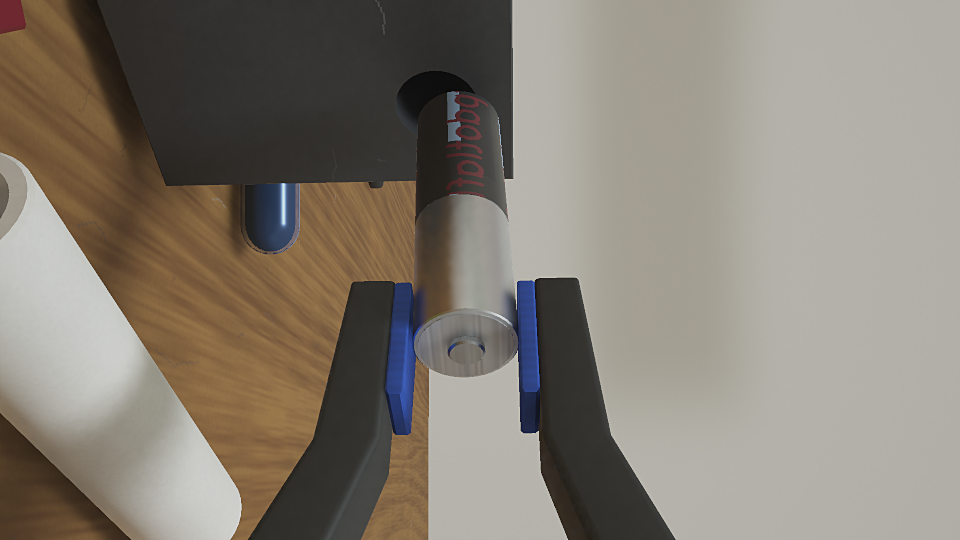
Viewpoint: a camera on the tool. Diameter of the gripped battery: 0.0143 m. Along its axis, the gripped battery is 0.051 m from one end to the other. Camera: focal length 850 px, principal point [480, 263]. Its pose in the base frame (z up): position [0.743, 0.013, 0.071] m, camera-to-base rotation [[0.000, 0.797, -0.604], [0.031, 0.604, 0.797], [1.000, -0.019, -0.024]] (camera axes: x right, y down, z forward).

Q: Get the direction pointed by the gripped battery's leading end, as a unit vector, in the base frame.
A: [-0.99, 0.14, -0.04]

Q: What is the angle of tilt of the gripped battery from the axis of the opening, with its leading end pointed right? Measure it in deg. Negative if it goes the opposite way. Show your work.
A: Leading end at [458, 124]
50 mm back along its center line: [466, 346]
If it were straight, that would be at [449, 345]
The difference has a component of 16.8 px right
At about 7.53 px/mm, that's 16.8 / 7.53 = 2.2 mm
Its rear end leans asin(2.2 / 50) = 3° that way, so its leading end points left
Answer: -3

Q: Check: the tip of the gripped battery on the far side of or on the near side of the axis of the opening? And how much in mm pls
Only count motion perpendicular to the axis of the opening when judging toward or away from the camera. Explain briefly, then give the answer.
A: Leading end at [458, 124], opening at [436, 106]
Gap along the axis ≈ 5.7 mm
Pushed straight in, it lands at [458, 106]
Its miss has a component of 1.9 px to the near side
Scale that way ≈ 4.68 px/mm
Offset = 1.9 / 4.68 = 0.4 mm
Answer: Near side, 0.4 mm

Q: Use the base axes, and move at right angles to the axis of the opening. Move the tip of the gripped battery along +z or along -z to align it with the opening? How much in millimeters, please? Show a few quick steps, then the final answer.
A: Move right ≈ -3.9 mm, along [0.01, 0.10, 0.99]
Move to the far side ≈ 0.4 mm, along [0.14, 0.98, -0.10]
z: -3.9 × 0.99 + 0.4 × -0.1 = -3.9 mm
Answer: -z, 3.9 mm

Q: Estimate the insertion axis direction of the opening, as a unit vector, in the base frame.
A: [-0.99, 0.14, 0.00]

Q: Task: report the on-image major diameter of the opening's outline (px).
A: 83 px

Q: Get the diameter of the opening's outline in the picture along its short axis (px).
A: 69 px

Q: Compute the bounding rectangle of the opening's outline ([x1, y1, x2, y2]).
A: [395, 71, 477, 140]

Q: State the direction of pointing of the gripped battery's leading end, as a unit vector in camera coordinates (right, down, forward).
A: [-0.04, -0.70, 0.71]
